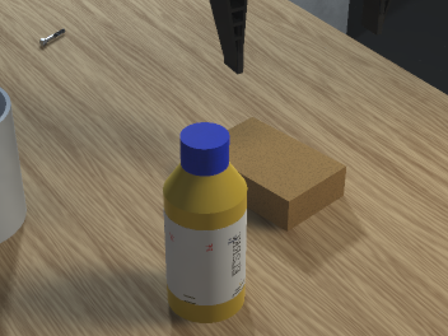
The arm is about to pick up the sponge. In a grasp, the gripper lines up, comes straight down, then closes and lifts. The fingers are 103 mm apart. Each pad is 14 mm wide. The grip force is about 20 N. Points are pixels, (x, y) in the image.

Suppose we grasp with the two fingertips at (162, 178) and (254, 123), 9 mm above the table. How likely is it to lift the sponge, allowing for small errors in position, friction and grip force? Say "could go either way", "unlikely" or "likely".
could go either way
